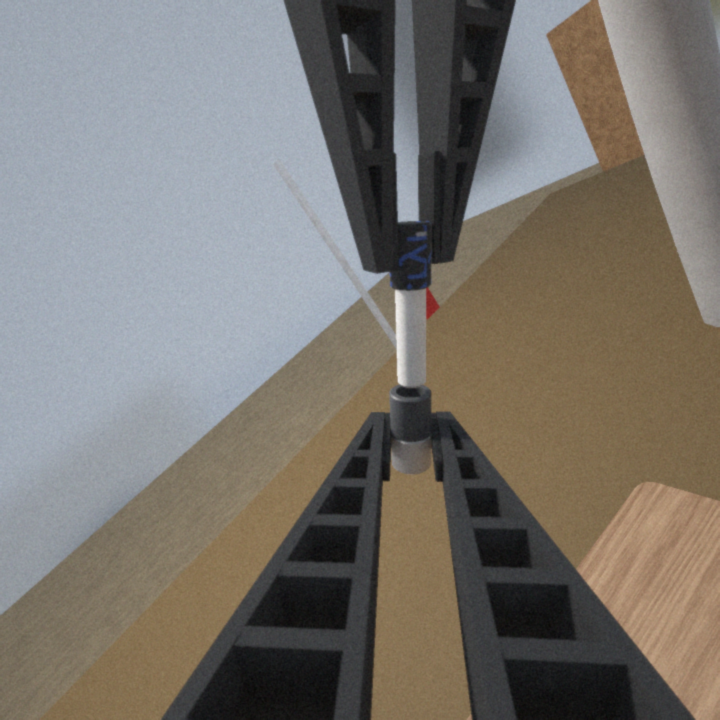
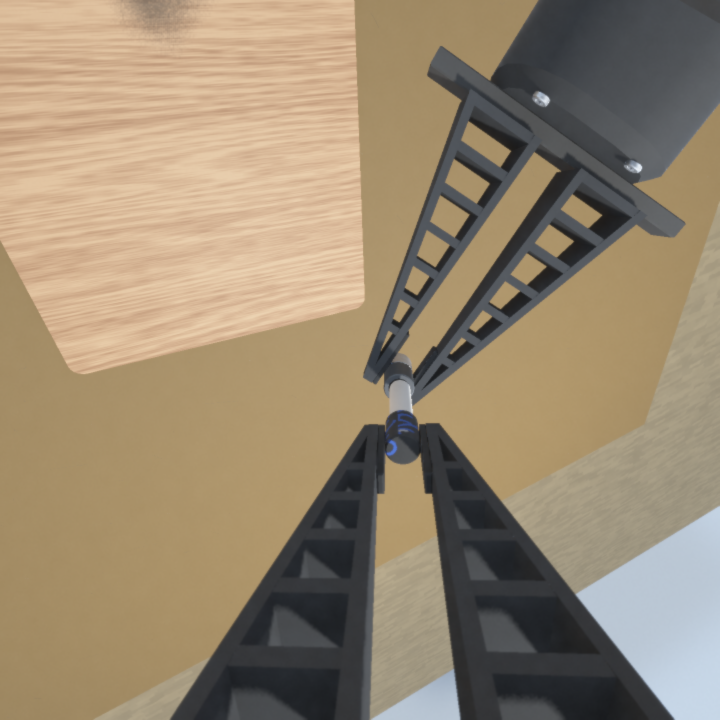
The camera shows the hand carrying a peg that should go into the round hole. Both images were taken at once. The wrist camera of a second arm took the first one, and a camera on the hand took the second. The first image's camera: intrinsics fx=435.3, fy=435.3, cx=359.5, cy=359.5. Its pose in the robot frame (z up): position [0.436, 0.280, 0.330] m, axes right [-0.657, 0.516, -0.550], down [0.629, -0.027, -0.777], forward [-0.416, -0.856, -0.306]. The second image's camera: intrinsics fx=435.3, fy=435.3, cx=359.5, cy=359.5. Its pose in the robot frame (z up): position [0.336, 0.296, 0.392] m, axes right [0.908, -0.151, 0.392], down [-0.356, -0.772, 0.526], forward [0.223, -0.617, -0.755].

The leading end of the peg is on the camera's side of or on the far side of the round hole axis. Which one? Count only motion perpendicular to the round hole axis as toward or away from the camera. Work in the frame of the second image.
Camera's side
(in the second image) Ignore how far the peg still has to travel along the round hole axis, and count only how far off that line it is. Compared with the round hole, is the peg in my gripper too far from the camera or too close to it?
It's too close to the camera.
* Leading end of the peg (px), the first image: (411, 383)
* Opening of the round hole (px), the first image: (410, 391)
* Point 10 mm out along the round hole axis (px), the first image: (409, 357)
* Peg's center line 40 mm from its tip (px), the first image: (409, 230)
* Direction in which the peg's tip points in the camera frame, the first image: [0.06, 0.93, 0.37]
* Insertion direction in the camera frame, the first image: [0.06, 0.93, 0.37]
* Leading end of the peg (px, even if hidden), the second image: (399, 388)
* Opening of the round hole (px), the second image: (398, 388)
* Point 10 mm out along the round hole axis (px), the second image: (399, 400)
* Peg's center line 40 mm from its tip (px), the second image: (402, 446)
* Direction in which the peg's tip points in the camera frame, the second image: [0.06, -0.36, 0.93]
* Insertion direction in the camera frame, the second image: [0.06, -0.36, 0.93]
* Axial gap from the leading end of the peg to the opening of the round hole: 2.9 mm
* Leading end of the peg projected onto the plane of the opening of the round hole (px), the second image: (399, 385)
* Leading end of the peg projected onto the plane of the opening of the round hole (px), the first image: (412, 393)
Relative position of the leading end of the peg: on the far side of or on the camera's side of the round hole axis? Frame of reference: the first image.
Camera's side
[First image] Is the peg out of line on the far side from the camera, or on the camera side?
On the camera side, 1.2 mm.
